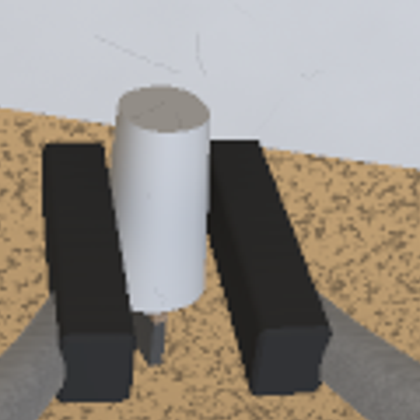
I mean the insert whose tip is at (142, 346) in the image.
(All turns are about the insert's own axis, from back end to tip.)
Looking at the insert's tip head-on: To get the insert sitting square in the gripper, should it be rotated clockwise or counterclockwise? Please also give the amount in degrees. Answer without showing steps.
Counterclockwise, 17°
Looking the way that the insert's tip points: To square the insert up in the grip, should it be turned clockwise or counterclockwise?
Clockwise
